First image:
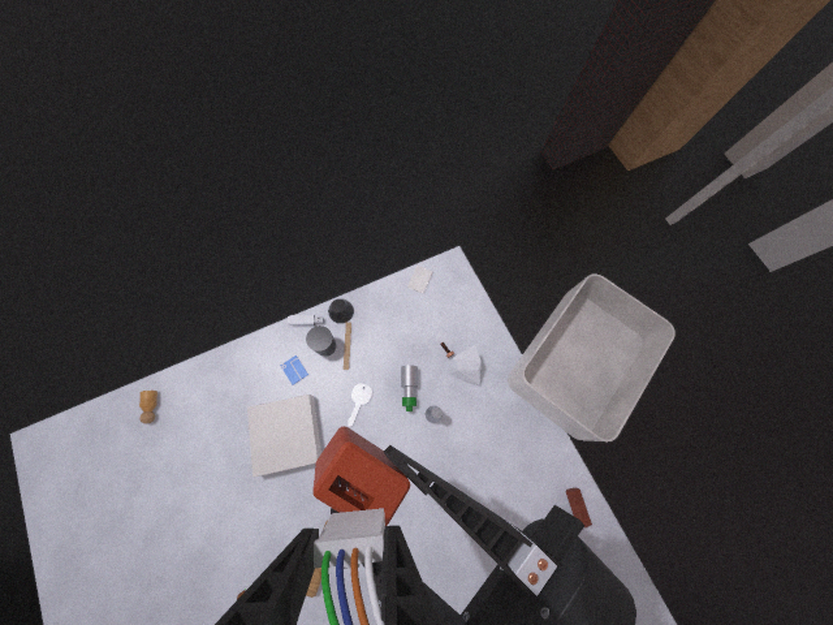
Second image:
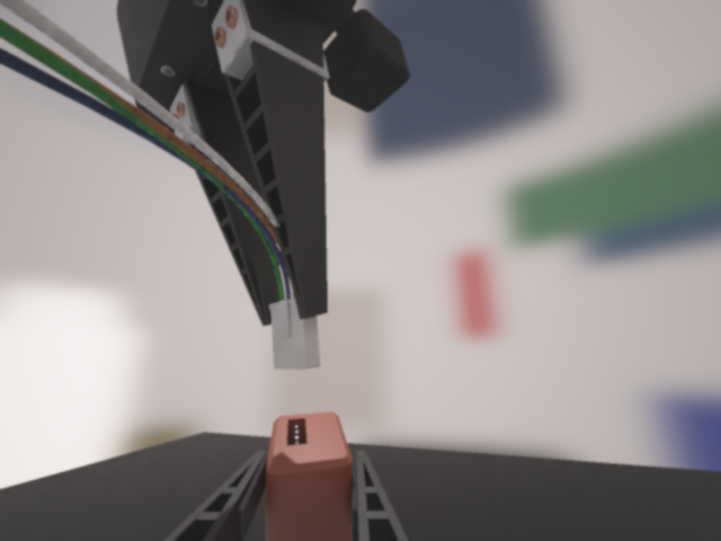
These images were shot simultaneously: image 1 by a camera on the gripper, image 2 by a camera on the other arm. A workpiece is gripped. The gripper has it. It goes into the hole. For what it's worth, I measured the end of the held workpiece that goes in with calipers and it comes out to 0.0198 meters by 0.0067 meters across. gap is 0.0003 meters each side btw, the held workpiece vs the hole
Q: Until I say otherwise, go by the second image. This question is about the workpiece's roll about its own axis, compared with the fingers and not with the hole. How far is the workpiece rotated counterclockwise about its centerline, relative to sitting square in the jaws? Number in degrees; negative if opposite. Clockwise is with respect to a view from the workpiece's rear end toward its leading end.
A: +4

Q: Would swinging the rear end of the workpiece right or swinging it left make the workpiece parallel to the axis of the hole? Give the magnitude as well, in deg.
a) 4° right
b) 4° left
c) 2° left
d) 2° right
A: a

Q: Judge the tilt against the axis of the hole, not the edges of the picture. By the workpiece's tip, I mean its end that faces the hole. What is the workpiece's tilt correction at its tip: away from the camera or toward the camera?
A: The tip needs 12° away from the camera.

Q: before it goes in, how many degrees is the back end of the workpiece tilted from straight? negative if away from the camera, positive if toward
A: -12°

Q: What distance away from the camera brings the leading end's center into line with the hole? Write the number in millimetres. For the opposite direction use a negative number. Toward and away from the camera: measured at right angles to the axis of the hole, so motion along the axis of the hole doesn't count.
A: +1

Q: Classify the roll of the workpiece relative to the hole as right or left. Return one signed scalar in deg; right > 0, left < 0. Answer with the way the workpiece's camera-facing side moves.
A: +39

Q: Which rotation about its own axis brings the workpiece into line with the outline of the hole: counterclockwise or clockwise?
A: Clockwise
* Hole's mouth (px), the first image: (351, 494)
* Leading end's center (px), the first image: (358, 519)
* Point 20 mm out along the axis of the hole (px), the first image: (355, 512)
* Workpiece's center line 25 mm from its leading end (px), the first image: (349, 550)
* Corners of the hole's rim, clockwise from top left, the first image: (337, 475), (374, 498), (365, 513), (328, 489)
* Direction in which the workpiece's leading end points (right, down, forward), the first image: [-0.04, 0.17, 0.98]
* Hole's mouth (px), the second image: (296, 430)
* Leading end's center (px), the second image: (296, 367)
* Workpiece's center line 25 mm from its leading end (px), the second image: (292, 303)
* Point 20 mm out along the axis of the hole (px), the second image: (297, 379)
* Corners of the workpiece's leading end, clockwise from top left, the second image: (273, 369), (287, 367), (320, 366), (306, 368)
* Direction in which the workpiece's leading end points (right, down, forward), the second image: [0.10, 0.98, -0.17]
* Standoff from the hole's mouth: 25 mm
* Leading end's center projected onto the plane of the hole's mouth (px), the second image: (296, 432)
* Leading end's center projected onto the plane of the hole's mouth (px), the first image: (353, 496)
